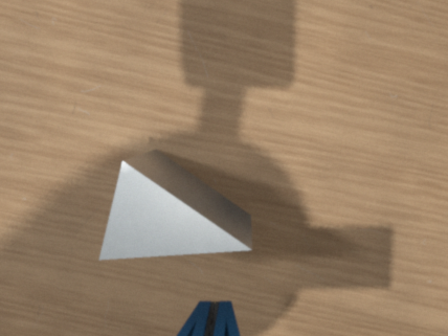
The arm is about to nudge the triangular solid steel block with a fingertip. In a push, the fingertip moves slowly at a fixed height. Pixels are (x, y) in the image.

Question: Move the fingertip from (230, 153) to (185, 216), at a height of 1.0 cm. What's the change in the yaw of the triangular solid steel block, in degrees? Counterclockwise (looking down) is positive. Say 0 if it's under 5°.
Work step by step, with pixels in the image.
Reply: In the image, it goes mostly down.
The center of mass is at (171, 208). Projected to the push's height, it's at (177, 201).
The push's line passes right of the center of mass.
Pushing down, right of the center of mass, turns it clockwise.
Answer: -54
